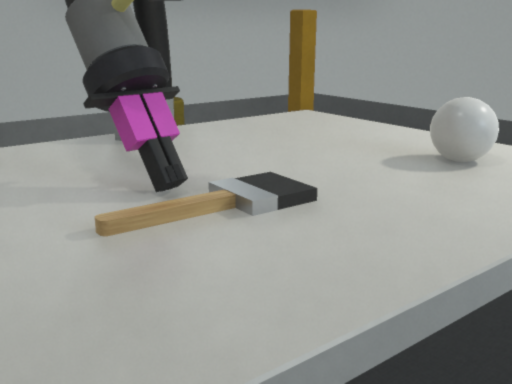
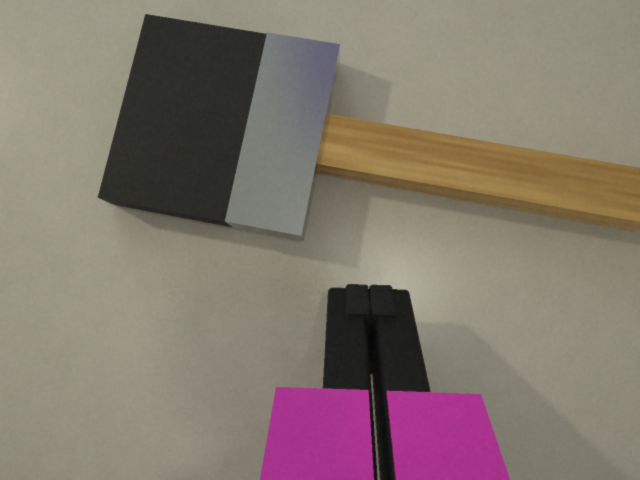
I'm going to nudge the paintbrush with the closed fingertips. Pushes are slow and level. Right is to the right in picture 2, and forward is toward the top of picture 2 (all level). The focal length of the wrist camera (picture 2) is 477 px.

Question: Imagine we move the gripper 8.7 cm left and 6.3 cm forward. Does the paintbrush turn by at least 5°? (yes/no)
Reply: yes

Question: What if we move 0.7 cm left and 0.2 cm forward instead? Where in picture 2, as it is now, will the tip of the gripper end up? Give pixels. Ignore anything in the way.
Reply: (345, 308)

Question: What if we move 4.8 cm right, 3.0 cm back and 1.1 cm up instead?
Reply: (534, 417)
